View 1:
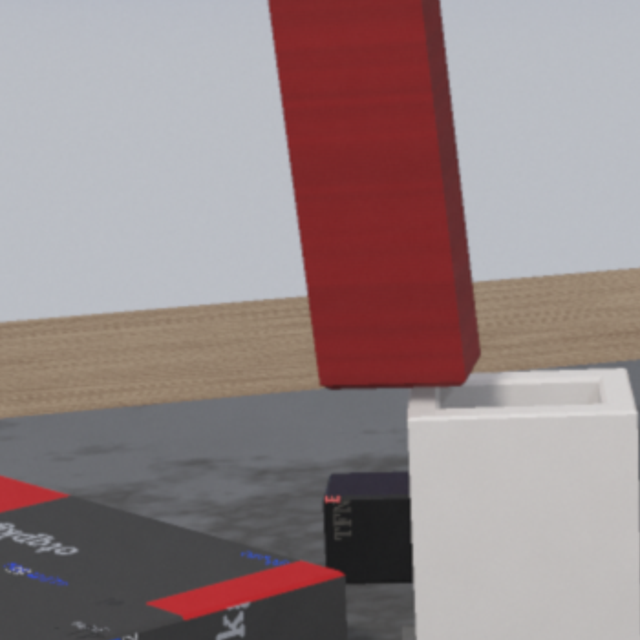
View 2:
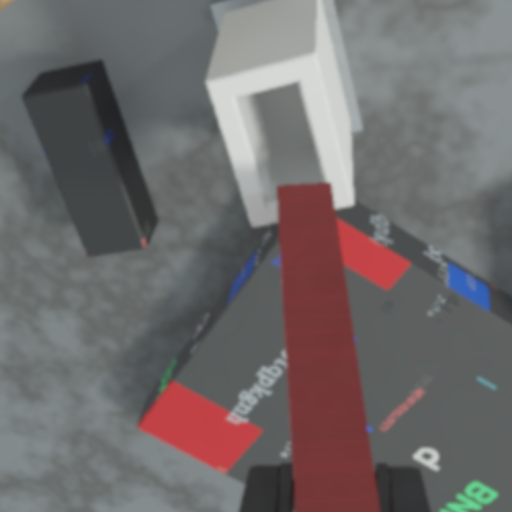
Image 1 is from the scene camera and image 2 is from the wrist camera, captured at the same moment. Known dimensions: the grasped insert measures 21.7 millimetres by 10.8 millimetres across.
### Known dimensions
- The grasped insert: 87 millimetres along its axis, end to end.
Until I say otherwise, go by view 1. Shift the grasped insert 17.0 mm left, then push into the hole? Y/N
No. That move goes the wrong way. Tilt the grasped insert's back end 4.4° right and 3.3° to the far side, pivoting on its tip. Twist it 12.8° counterclockwise, as seen from its back end. Shift the grasped insert 17.0 mm right. Then push it straight in.
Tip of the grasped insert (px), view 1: (401, 377)
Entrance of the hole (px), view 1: (519, 392)
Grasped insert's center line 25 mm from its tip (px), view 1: (381, 214)
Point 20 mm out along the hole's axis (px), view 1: (515, 259)
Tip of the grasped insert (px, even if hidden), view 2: (304, 227)
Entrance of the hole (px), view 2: (282, 146)
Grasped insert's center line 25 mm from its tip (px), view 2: (312, 301)
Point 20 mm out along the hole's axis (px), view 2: (277, 193)
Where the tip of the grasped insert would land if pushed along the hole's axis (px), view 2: (305, 220)
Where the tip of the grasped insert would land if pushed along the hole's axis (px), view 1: (402, 396)
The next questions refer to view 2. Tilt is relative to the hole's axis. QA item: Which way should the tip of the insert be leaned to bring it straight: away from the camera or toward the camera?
The tip should be leaned 3.2° away from the camera.
